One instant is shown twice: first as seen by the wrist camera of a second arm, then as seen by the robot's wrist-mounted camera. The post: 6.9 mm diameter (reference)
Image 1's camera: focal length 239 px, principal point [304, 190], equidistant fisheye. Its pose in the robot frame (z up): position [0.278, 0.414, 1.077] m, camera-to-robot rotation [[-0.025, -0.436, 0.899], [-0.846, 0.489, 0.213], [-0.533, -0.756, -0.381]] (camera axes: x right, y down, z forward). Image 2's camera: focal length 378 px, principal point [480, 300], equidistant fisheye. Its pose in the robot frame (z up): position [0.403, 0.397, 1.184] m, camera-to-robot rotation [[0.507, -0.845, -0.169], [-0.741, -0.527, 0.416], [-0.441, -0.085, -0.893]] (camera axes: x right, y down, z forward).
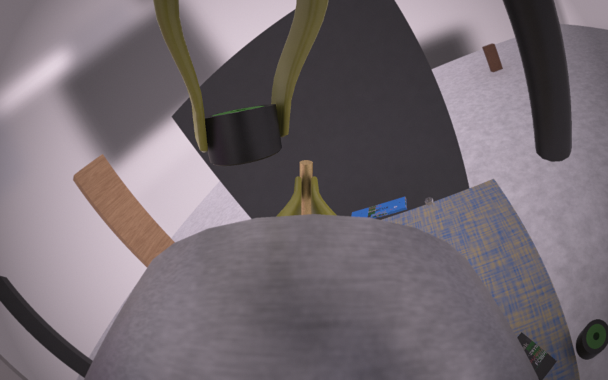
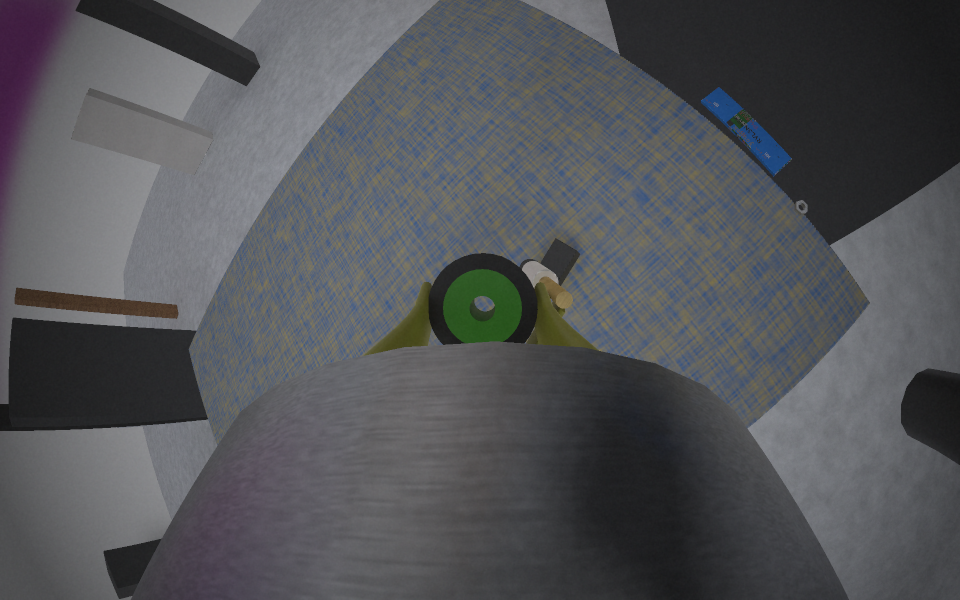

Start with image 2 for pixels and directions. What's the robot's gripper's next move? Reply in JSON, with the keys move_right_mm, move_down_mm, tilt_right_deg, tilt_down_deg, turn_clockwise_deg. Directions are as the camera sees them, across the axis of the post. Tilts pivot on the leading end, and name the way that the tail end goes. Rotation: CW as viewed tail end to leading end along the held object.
{"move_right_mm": 31.2, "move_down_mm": 2.0, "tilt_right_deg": 4, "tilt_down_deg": 5, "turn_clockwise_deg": 0}
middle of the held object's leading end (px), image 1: [245, 154]
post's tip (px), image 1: [306, 162]
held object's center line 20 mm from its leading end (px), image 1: [238, 111]
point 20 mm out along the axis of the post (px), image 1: [306, 124]
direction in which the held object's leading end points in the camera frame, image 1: [0.11, 0.91, 0.40]
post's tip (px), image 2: [564, 300]
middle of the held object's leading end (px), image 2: [485, 300]
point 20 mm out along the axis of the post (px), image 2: [578, 312]
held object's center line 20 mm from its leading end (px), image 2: [482, 308]
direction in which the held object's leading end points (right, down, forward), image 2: [0.06, -0.12, 0.99]
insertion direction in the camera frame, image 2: [-0.02, -0.21, 0.98]
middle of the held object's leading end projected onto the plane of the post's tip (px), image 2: [484, 295]
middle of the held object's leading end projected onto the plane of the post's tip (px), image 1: [247, 173]

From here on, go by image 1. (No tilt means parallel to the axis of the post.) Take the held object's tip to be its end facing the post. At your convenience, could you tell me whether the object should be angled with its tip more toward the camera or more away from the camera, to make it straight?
Away

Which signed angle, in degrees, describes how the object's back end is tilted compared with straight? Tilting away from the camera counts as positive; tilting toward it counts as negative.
+3°
